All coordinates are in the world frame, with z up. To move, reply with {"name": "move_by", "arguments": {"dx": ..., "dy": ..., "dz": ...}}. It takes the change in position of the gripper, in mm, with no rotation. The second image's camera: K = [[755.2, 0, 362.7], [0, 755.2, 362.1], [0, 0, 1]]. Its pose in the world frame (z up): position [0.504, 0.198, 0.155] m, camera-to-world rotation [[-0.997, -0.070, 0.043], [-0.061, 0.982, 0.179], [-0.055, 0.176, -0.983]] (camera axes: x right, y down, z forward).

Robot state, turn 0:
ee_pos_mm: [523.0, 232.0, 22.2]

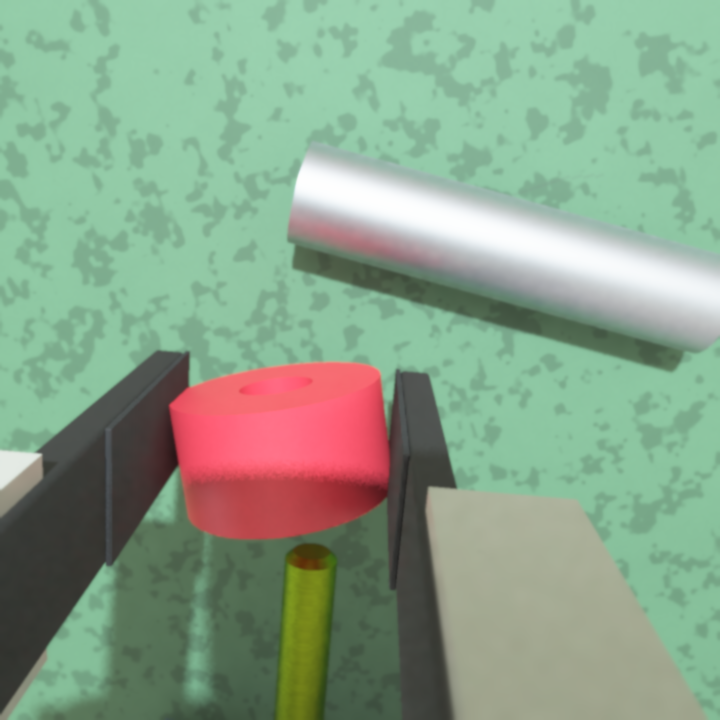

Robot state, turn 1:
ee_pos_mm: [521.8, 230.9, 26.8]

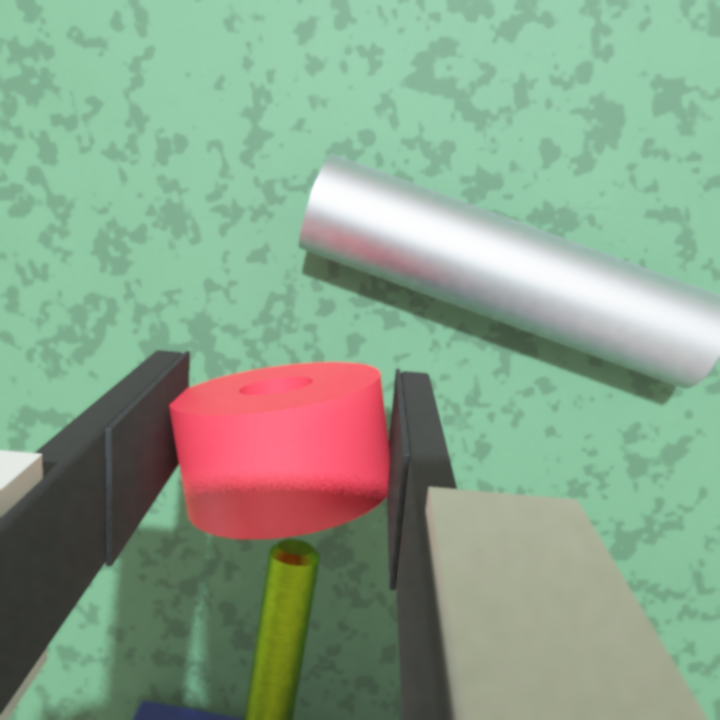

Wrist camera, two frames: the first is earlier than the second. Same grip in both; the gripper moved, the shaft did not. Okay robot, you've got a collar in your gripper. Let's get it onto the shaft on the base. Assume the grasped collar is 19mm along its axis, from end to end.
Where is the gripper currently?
[521.8, 230.9, 26.8]
